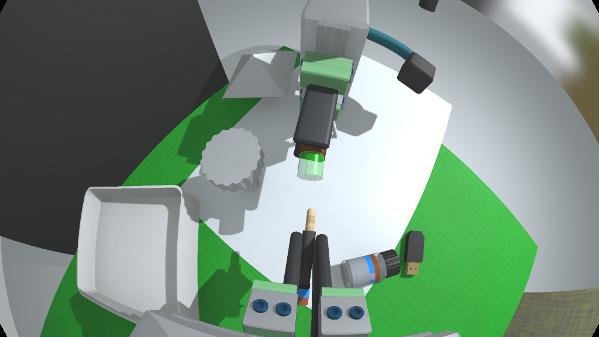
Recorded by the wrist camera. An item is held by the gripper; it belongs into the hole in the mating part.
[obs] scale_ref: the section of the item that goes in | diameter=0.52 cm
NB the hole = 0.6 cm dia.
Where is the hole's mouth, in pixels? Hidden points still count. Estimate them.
[309, 177]
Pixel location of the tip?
[311, 209]
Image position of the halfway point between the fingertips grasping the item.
[307, 245]
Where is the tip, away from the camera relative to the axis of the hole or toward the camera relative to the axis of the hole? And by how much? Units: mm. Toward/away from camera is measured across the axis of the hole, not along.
Unclear from this view: probably between 1.0 mm away and 11.0 mm away. A closer look or another angle would help.
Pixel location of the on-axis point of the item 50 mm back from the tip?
[302, 289]
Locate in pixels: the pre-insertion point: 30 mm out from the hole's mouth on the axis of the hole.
[304, 226]
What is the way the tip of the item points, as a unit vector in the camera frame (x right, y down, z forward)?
[0.11, -0.95, 0.30]
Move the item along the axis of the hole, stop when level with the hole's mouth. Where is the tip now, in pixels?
[314, 179]
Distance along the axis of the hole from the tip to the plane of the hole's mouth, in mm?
19.0 mm
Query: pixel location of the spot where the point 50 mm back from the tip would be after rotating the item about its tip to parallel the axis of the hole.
[302, 289]
